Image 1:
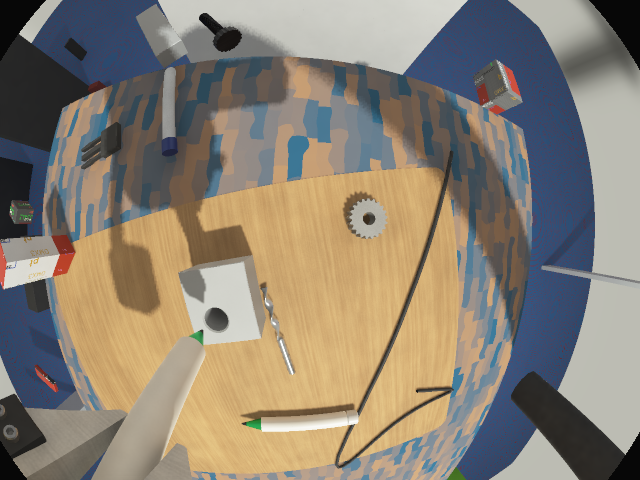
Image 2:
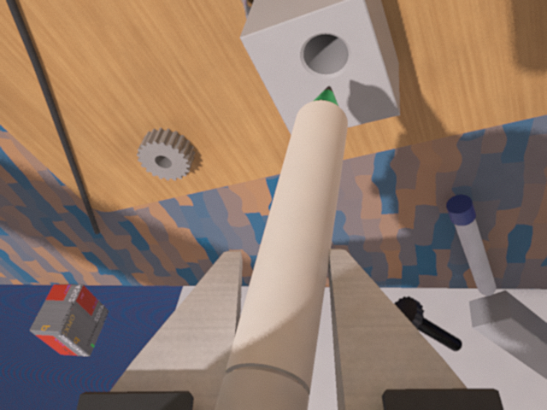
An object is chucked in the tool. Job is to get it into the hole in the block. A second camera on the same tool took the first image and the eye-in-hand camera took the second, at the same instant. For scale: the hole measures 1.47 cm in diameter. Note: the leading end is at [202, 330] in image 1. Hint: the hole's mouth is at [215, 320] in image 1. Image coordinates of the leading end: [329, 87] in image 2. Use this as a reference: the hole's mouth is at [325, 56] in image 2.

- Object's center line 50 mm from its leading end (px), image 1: [163, 398]
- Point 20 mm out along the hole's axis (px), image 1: [204, 334]
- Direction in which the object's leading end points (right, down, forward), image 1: [-0.15, -0.17, 0.97]
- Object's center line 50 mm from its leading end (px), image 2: [304, 204]
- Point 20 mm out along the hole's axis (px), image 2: [319, 93]
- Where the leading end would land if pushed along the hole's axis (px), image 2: [333, 56]
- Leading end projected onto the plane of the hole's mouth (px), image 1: [211, 318]
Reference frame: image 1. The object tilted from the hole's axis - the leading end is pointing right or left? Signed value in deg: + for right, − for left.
-1
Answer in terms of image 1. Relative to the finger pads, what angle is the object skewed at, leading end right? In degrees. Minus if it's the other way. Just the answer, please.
-11
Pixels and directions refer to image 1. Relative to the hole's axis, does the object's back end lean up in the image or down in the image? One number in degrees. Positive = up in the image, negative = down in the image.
-5
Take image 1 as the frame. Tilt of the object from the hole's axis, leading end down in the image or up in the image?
Up
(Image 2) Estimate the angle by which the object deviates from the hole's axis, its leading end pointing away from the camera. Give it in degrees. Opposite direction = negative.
4
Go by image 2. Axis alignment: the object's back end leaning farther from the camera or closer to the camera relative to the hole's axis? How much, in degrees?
Closer, 4°
